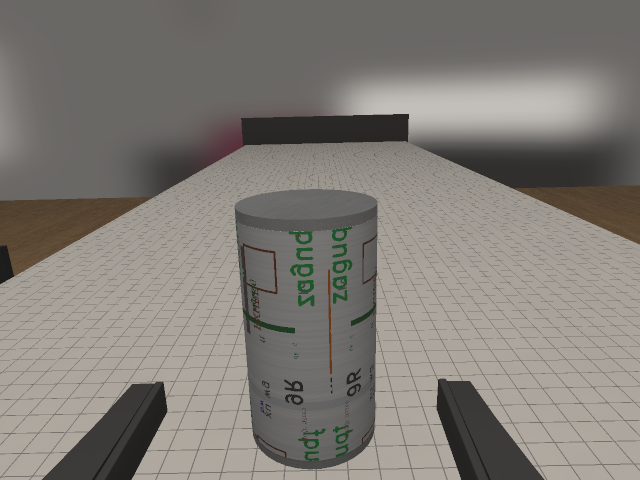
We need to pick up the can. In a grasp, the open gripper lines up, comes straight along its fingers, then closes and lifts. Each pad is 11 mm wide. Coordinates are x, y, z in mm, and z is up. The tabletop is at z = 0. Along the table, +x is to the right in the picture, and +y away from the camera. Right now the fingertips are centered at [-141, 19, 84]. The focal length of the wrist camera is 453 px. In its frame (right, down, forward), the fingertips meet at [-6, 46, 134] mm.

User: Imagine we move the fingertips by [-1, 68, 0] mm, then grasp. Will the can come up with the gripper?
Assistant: No.
